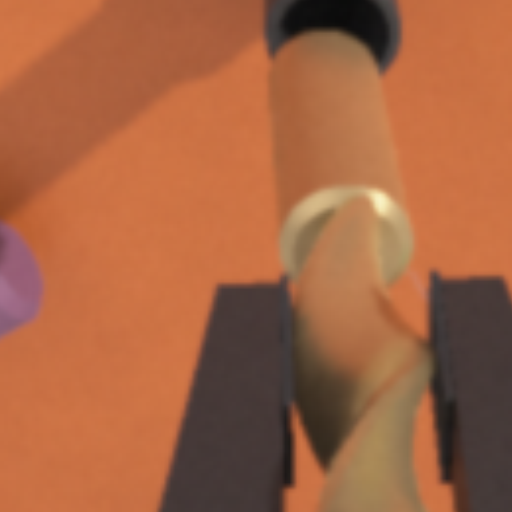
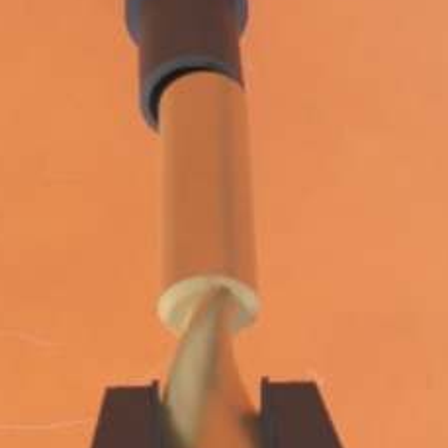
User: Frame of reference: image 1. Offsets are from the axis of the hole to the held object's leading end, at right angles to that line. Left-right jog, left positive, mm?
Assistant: -1.6 mm
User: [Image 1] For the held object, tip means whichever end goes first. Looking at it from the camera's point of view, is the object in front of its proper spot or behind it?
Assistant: behind
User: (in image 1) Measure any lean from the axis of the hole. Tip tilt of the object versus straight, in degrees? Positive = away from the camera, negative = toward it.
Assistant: +5°
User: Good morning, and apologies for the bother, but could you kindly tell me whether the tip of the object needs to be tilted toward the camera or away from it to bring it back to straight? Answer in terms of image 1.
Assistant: Toward
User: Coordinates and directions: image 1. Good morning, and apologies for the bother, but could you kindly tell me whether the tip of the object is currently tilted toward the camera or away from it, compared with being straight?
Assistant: Away
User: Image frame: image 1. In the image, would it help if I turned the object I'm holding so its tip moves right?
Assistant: Yes
